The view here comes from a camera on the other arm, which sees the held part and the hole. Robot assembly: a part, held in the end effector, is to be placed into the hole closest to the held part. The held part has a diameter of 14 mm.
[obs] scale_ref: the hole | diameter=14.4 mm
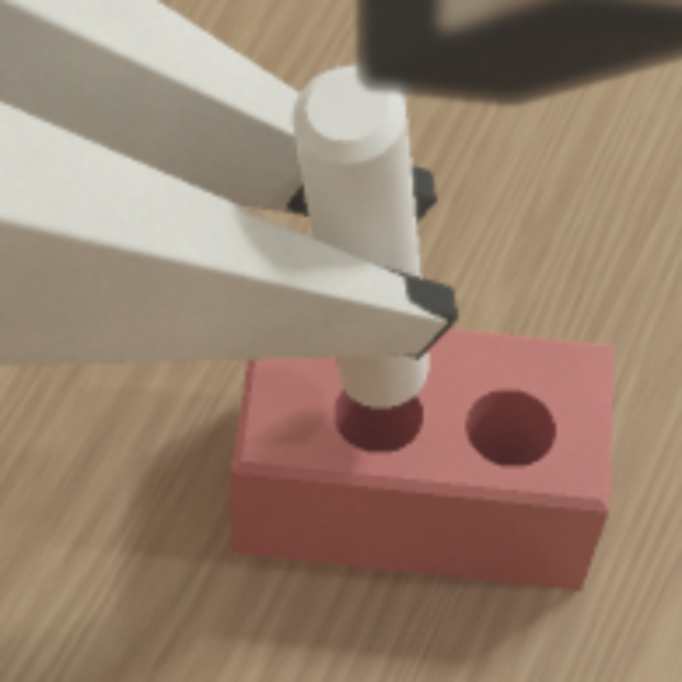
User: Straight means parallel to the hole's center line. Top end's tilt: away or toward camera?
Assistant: toward
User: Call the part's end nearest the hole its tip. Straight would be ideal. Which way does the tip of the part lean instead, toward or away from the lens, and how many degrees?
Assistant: Away from the lens, 6.8°
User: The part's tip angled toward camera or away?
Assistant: away
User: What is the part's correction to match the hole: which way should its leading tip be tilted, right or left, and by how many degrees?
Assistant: Left, 6.5 degrees
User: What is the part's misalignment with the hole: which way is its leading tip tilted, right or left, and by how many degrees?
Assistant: Right, 6.5 degrees
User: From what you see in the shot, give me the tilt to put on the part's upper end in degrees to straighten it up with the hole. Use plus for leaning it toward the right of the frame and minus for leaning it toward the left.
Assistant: 6.5°
